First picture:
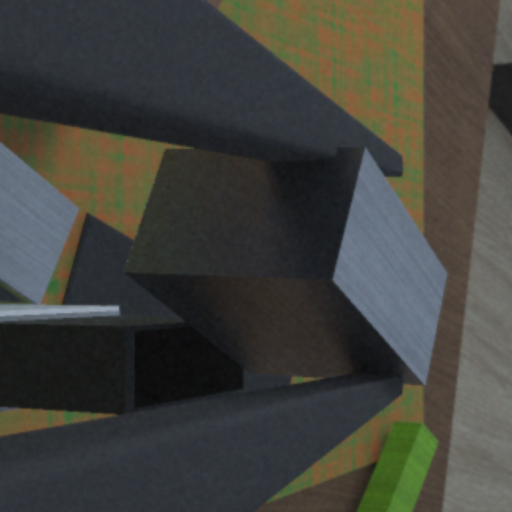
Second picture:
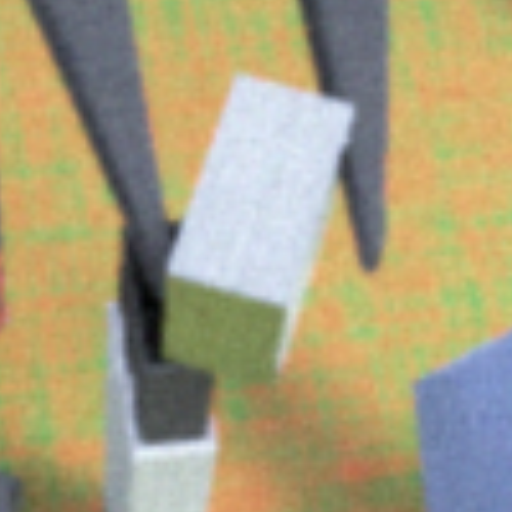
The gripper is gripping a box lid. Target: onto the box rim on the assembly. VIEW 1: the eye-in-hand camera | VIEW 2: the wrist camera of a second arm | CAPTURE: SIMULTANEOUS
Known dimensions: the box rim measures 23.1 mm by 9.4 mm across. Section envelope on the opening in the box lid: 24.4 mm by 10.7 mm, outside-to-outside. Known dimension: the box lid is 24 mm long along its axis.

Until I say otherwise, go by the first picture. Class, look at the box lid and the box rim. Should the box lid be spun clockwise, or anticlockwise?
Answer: anticlockwise

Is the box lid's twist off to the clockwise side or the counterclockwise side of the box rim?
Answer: clockwise

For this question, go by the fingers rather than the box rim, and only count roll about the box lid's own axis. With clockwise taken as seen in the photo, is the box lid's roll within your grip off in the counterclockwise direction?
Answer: No

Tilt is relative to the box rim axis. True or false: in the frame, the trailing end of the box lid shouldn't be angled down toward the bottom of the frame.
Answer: True

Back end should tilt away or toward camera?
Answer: toward

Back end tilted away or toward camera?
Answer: away

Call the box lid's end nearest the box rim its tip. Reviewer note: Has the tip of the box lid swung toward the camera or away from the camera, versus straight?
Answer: The tip has swung 3.5° toward the camera.

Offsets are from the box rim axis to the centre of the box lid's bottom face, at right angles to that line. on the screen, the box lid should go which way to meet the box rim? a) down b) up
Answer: a
